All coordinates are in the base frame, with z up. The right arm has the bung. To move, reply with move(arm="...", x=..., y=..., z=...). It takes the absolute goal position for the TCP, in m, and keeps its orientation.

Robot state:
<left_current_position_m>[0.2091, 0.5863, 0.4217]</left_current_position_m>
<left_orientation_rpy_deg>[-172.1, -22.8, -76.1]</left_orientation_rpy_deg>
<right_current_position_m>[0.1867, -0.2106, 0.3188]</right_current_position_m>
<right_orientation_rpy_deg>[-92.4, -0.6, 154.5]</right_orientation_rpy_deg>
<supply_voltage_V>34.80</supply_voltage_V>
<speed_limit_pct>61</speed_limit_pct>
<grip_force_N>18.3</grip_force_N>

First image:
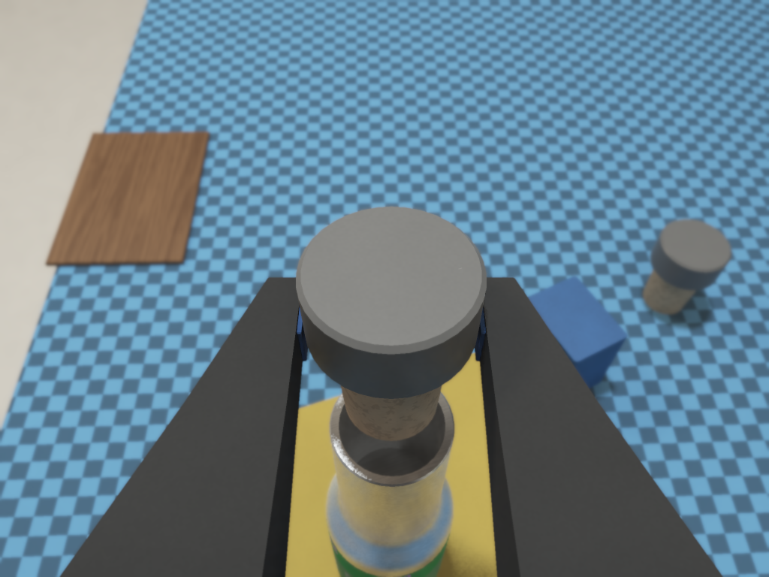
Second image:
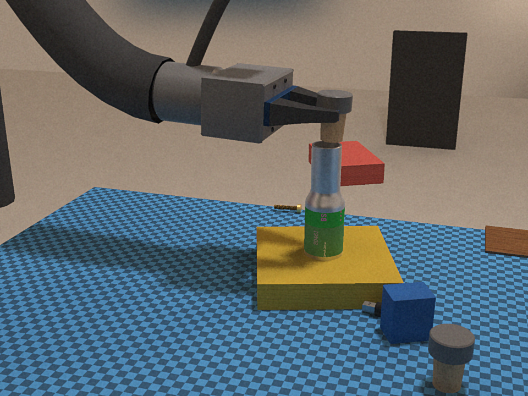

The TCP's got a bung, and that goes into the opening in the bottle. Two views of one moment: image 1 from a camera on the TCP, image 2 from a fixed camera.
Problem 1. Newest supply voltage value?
34.80 V
